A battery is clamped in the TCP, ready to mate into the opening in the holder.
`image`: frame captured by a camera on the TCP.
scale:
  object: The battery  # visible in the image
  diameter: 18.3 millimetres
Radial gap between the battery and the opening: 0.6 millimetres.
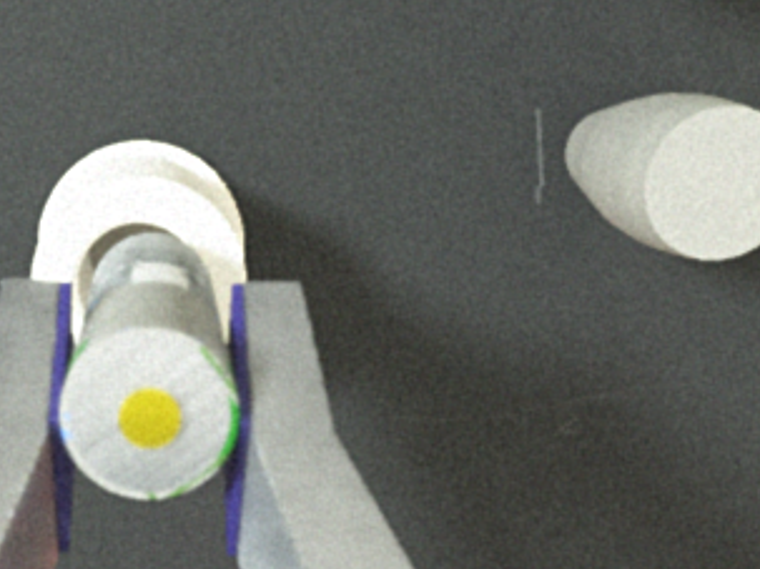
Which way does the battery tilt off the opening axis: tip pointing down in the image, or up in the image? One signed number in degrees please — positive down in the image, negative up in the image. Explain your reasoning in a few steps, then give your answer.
Tip at [152, 293]
50 mm back along its center line: [150, 378]
If it were straight, that would be at [151, 381]
The difference has a component of 2.9 px up in the image
At about 8.53 px/mm, that's 2.9 / 8.53 = 0.3 mm
Its back end leans asin(0.3 / 50) = 0° that way
Answer: 0
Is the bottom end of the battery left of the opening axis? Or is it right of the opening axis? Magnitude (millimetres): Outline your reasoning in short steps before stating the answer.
Tip at [152, 293], opening at [139, 285]
Gap along the axis ≈ 6.6 mm
Pushed straight in, it lands at [152, 284]
Its miss has a component of 13.4 px right
Scale that way ≈ 6.45 px/mm
Offset = 13.4 / 6.45 = 2.1 mm
Answer: Right, 2.1 mm
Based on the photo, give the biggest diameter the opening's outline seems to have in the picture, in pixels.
125 px
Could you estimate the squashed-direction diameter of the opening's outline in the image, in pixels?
122 px
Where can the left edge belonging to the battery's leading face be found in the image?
[91, 293]
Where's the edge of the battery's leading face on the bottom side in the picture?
[152, 352]
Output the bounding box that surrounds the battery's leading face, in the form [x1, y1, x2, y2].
[91, 232, 213, 352]
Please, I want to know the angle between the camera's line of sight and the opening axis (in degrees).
11°
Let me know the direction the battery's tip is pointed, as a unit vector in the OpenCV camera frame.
[0.01, -0.27, 0.96]
